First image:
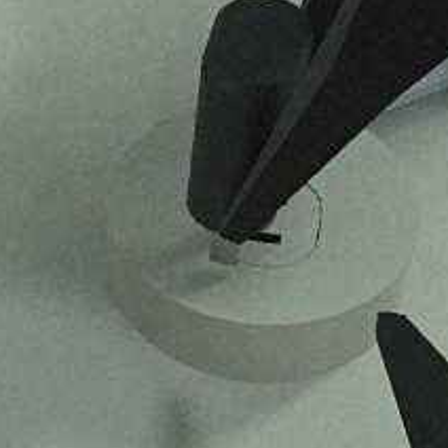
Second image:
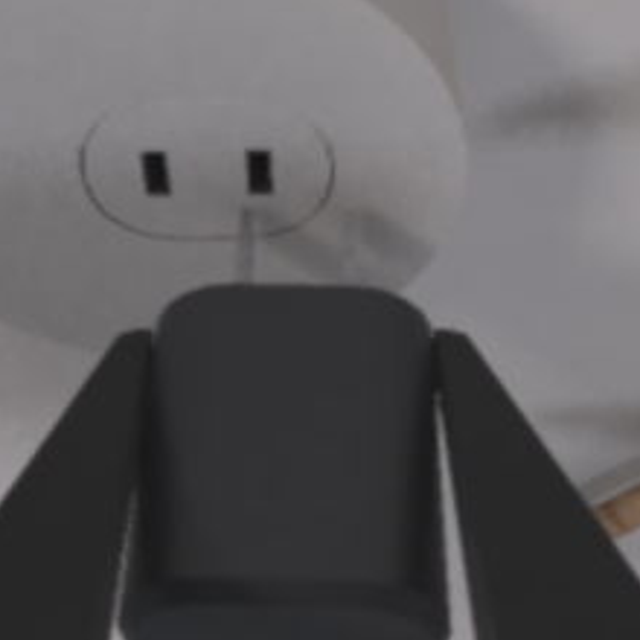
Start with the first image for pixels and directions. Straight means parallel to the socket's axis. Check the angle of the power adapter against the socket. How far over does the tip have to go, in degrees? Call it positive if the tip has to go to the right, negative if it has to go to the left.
+4°

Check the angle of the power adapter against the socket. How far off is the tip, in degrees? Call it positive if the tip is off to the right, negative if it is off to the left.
-4°

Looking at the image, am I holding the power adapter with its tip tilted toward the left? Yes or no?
Yes

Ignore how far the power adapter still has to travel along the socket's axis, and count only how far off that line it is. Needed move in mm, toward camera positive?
-10.1 mm

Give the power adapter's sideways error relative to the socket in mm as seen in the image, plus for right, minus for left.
-8.7 mm

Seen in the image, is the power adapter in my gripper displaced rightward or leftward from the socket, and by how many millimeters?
Leftward, 8.7 mm
